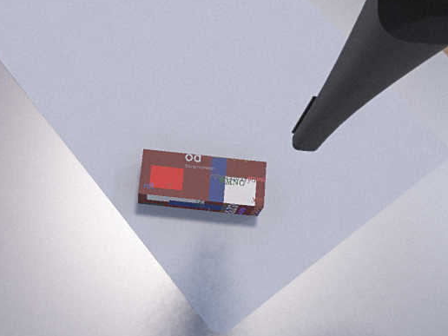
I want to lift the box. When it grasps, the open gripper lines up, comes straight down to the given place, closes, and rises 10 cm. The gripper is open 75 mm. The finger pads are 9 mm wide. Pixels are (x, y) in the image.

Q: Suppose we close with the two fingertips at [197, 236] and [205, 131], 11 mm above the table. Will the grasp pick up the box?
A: Yes.
